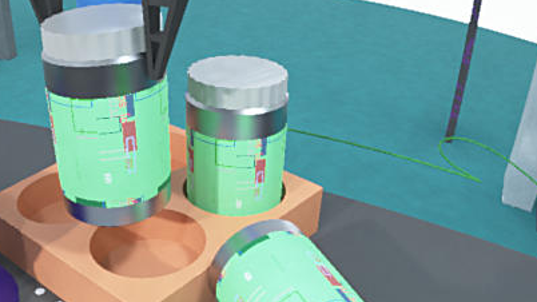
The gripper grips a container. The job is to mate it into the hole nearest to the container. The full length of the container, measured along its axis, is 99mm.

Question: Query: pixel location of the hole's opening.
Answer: x=147, y=240
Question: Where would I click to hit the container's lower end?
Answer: x=117, y=198
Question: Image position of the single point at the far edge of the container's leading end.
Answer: x=116, y=173
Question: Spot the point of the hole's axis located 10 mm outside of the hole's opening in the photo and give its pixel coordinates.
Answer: x=146, y=225
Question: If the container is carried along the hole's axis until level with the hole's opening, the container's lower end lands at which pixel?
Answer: x=121, y=230
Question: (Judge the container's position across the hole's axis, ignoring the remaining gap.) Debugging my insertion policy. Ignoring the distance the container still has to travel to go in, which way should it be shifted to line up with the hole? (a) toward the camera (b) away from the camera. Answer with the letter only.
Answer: a
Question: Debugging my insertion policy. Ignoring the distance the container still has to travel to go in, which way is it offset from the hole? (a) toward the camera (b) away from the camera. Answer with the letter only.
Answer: b
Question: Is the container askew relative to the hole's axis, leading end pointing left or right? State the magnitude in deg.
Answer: 0°
